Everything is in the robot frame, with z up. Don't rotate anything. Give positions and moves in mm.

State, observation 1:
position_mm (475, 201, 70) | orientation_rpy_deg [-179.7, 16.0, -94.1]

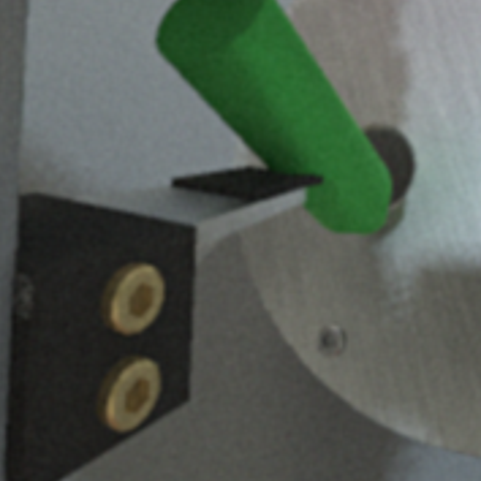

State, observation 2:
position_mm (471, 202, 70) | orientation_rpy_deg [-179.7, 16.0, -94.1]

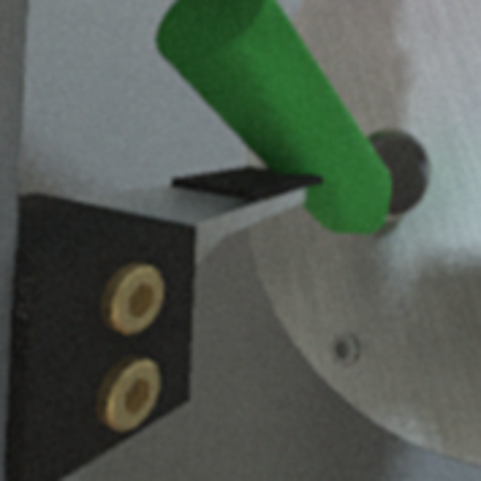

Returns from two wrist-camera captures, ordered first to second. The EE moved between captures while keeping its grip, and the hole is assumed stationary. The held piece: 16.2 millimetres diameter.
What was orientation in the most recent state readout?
[-179.7, 16.0, -94.1]
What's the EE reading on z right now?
70 mm
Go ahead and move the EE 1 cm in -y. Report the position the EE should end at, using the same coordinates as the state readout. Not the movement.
(471, 192, 70)
